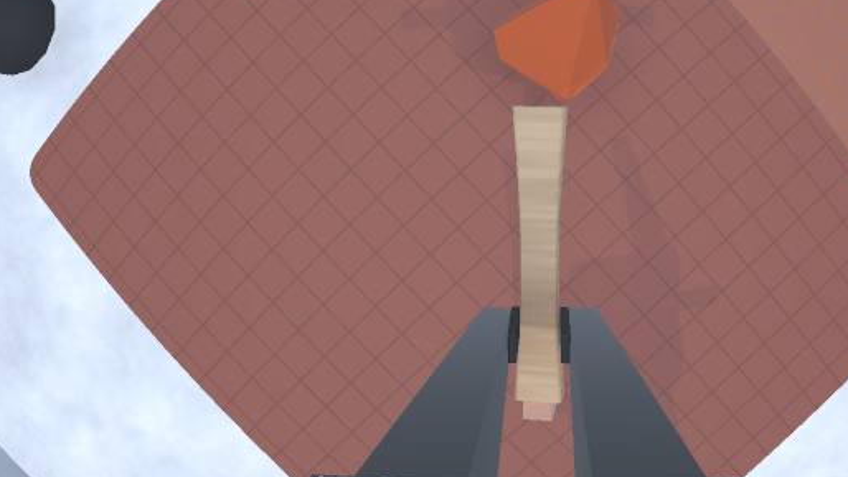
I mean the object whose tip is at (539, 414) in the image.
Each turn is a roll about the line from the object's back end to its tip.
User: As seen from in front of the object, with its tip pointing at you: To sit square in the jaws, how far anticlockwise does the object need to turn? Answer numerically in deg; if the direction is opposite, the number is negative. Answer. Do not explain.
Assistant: -9
